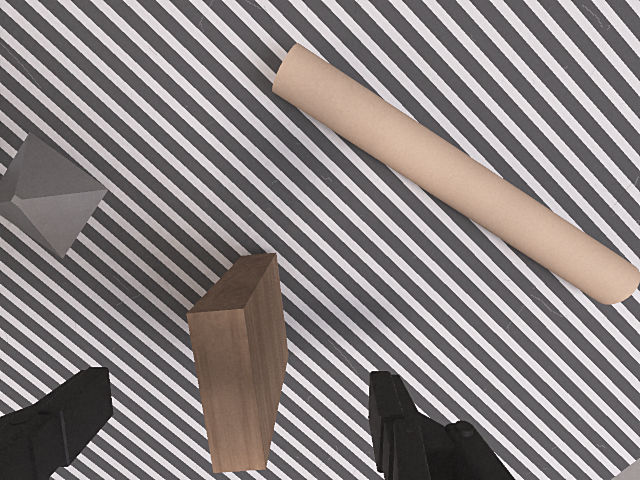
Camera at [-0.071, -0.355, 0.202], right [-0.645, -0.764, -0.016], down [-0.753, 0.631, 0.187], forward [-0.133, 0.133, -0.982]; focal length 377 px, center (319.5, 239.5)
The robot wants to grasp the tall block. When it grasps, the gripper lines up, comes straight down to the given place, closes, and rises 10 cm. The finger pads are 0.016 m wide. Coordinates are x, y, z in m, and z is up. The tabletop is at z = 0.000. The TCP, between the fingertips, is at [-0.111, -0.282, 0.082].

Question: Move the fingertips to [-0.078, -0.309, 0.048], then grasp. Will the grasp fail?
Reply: Yes

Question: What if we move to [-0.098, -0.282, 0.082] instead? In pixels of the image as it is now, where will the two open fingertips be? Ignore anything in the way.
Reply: [85, 365] and [345, 369]

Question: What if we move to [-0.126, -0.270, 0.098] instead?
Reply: [93, 472] and [374, 477]

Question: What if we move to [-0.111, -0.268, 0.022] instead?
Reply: [158, 338] and [334, 341]

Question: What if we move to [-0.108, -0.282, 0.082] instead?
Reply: [104, 384] and [362, 388]
